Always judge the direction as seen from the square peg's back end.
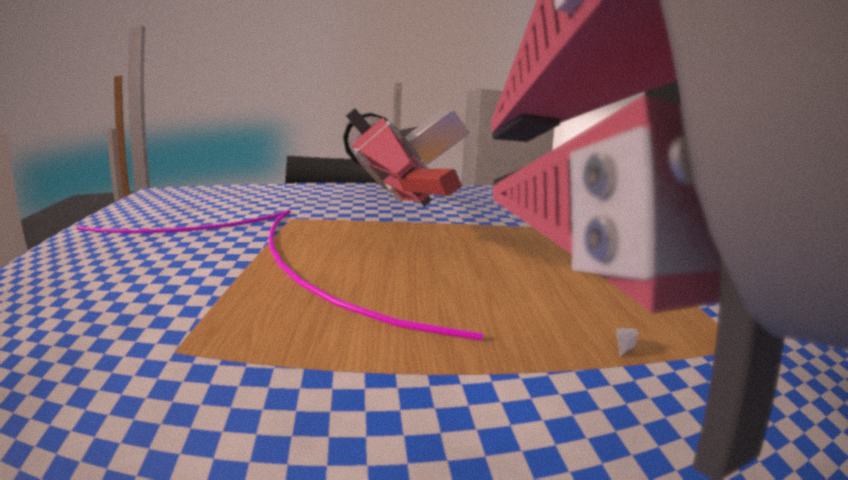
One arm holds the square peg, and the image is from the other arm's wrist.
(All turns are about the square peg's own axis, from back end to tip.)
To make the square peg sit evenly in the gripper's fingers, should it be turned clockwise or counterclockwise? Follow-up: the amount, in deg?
Clockwise, 15.6 degrees
